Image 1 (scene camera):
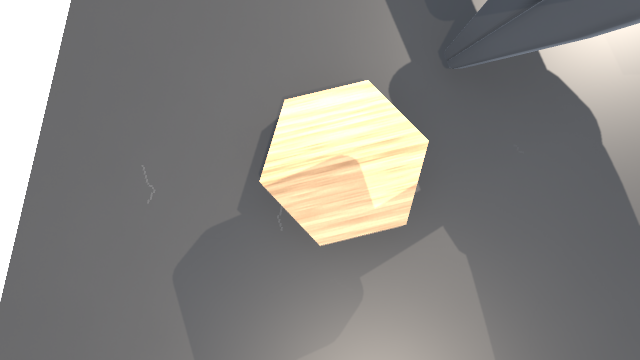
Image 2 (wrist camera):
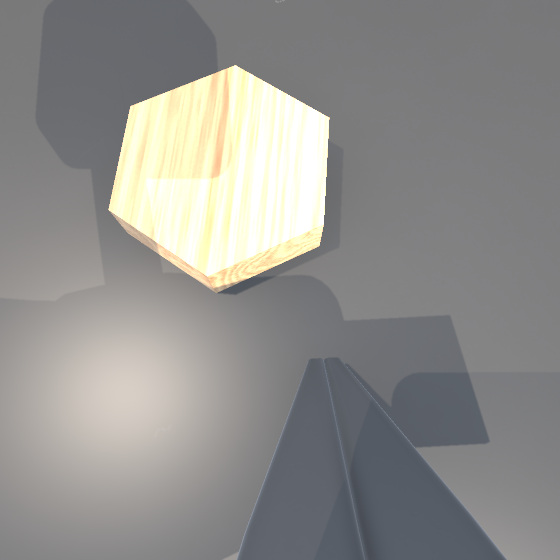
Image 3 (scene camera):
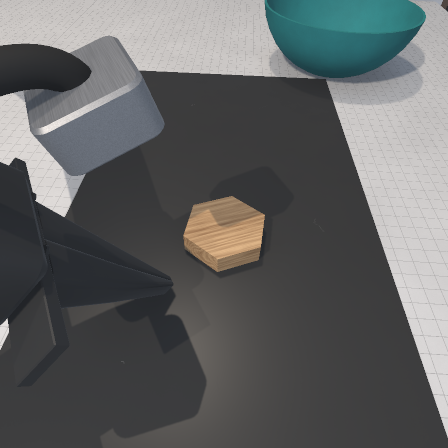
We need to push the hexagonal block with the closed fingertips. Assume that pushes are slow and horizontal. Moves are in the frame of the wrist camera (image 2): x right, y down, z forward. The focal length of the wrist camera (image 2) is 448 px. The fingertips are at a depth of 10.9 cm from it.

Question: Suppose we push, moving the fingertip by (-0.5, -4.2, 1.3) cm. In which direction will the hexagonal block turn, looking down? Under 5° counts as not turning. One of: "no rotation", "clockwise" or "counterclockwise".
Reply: counterclockwise

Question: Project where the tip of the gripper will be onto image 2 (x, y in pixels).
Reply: (301, 208)

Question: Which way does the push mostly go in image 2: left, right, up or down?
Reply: up
